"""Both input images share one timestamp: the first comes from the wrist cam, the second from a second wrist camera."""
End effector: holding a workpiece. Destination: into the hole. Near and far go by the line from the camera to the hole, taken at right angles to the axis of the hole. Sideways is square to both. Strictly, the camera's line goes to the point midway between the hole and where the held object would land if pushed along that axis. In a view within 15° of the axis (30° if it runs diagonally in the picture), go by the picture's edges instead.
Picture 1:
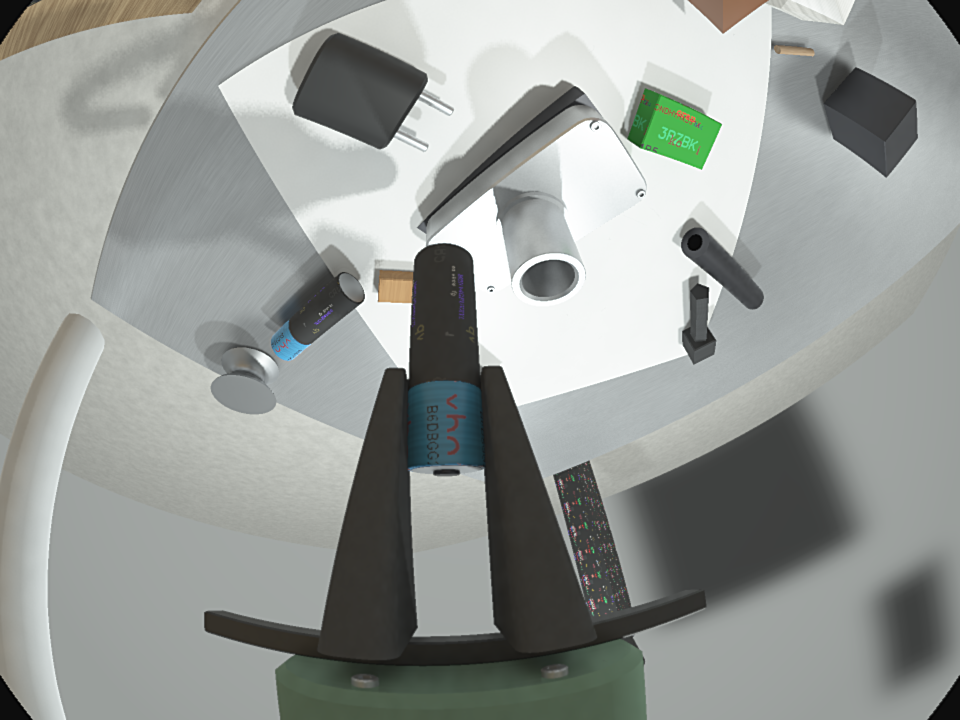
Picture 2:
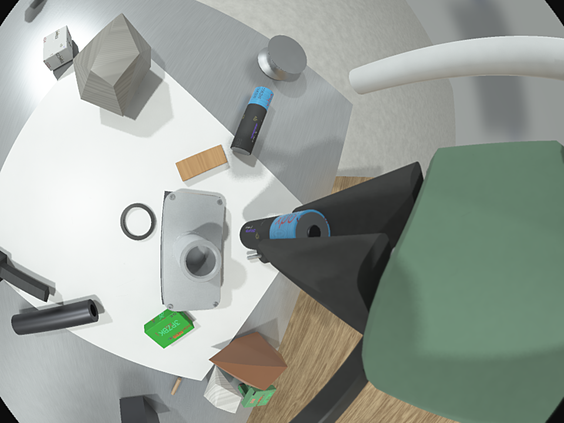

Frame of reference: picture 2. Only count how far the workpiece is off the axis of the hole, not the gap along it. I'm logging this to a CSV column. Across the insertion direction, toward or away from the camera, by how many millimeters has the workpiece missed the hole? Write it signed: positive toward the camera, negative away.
-27
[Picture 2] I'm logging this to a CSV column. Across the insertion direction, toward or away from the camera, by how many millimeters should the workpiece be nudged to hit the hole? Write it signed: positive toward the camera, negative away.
27
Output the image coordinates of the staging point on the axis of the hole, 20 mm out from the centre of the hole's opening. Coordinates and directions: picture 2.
(208, 269)
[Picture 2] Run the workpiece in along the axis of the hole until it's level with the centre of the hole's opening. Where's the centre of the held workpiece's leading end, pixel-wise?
(252, 234)
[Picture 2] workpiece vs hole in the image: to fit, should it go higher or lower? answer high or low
low
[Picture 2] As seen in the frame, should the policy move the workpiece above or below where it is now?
Below
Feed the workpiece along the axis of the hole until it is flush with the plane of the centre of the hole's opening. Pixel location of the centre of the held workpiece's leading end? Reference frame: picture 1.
(443, 259)
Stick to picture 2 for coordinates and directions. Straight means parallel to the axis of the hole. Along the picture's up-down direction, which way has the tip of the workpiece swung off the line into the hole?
Downward
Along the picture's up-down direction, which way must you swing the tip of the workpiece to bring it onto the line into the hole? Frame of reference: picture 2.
Upward
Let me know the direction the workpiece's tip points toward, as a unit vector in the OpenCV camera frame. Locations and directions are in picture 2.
[-0.50, 0.11, 0.86]
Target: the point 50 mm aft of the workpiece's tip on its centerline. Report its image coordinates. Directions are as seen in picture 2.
(289, 234)
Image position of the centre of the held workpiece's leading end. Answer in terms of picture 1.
(443, 262)
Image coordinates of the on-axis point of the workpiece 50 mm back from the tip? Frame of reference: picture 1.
(444, 400)
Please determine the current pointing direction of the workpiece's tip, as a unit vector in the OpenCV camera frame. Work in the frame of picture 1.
[-0.05, -0.91, 0.41]
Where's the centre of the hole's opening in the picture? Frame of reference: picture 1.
(549, 281)
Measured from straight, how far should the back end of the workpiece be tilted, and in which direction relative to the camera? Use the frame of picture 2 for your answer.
7°, away from the camera
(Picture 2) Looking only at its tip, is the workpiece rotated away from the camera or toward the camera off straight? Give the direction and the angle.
Away from the camera, 7°
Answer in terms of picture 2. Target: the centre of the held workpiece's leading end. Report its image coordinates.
(252, 235)
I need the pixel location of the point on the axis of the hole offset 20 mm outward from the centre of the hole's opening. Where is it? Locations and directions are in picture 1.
(559, 322)
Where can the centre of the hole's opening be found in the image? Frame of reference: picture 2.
(201, 261)
